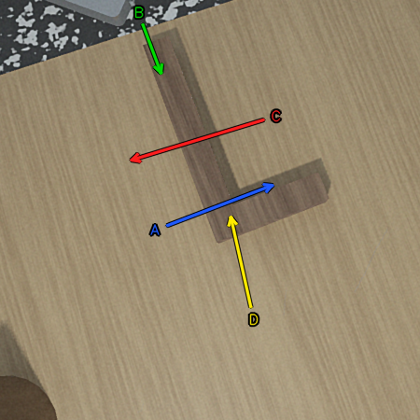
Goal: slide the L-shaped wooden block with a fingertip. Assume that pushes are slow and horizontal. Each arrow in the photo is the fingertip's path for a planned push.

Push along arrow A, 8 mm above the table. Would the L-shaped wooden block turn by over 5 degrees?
Yes.
